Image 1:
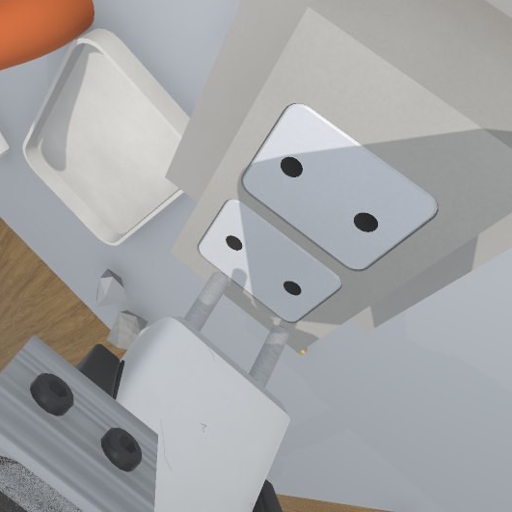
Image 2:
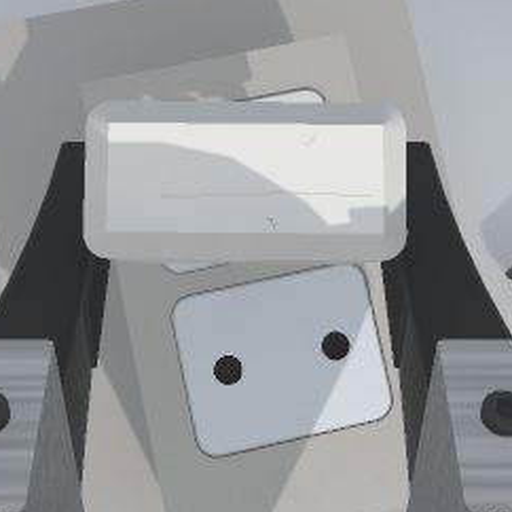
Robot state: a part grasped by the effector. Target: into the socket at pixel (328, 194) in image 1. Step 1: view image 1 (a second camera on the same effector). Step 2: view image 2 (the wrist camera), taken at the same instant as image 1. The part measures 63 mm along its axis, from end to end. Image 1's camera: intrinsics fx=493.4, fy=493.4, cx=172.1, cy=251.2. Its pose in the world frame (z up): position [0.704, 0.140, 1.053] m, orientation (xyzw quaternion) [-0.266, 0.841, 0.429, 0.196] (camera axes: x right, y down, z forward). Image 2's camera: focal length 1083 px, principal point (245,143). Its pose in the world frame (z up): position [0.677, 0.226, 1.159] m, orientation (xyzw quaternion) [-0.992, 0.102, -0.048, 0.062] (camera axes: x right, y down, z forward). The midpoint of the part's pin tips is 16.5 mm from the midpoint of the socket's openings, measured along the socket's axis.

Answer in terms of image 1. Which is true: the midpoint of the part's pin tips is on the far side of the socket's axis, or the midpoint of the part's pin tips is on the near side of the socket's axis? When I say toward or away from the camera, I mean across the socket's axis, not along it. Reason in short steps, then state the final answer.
Tip at (251,304), socket at (328,194)
Gap along the axis ≈ 16.5 mm
Pushed straight in, it lands at (282,259)
Its miss has a component of 78.3 px to the far side
Scale that way ≈ 3.14 px/mm
Offset = 78.3 / 3.14 = 24.9 mm
Answer: far side
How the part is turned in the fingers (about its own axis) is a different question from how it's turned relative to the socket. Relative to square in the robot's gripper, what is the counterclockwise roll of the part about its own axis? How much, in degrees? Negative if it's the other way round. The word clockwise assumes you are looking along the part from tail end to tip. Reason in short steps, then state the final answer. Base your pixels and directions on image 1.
Across its tip, its midline runs from (214,271) to (287,336)
Square in the fingers, that would run from (214,271) to (288,335)
So it's rolled about 0°
Answer: 0
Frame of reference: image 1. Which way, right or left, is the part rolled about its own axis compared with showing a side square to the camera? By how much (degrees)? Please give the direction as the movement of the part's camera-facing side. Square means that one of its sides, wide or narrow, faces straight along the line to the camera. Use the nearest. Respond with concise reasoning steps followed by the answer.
Across its tip, its midline runs from (214,271) to (287,336)
Square to the camera, that would run from (207,279) to (297,329)
So it's rolled about 22° right
Answer: 22° right
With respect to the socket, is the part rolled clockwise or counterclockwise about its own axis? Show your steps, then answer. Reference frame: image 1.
Across its tip, its midline runs from (214,271) to (287,336)
Matched to the socket, that would run from (210,275) to (293,332)
So it's rolled about 13° clockwise
Answer: clockwise
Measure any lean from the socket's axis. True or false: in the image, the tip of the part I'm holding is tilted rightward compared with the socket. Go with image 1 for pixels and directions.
False
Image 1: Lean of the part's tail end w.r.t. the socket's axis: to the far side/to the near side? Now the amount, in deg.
1° to the far side
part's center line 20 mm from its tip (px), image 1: (213,374)
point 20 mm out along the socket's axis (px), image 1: (286,254)
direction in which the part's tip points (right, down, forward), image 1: [0.49, -0.67, 0.56]
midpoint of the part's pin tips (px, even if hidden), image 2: (245,213)
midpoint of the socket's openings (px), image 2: (282,358)
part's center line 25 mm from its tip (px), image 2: (245,202)
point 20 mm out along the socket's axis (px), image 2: (297,366)
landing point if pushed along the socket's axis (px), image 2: (237,219)
